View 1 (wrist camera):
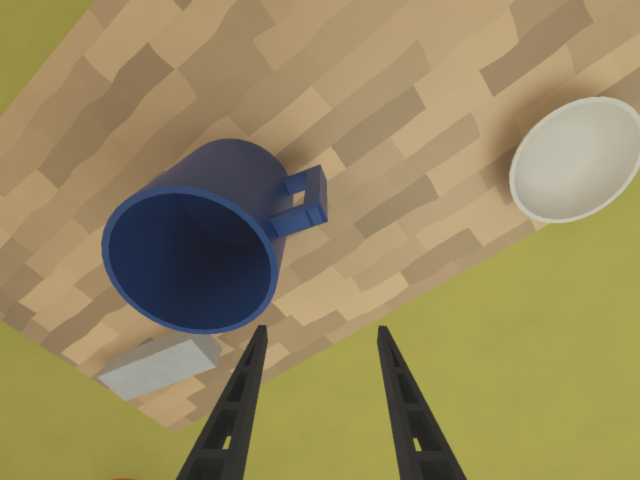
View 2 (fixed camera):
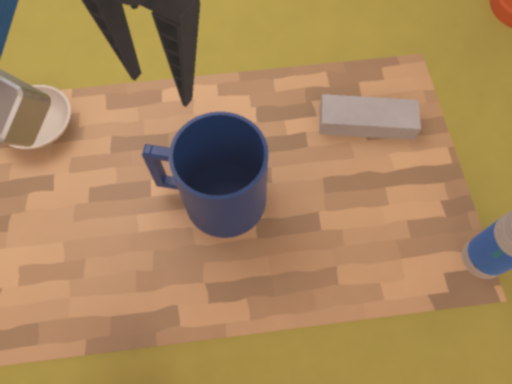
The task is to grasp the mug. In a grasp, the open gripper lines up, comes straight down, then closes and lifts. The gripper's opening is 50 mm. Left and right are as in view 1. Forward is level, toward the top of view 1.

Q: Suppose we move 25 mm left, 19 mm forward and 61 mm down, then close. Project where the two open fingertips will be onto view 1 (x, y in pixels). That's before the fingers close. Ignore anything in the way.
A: (237, 234) and (322, 234)

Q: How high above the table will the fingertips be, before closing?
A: 69 mm

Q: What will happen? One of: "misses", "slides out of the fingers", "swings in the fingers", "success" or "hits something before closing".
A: success

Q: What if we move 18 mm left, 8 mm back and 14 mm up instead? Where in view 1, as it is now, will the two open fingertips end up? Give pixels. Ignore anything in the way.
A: (222, 371) and (339, 372)

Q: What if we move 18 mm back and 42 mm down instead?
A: (279, 306) and (365, 307)
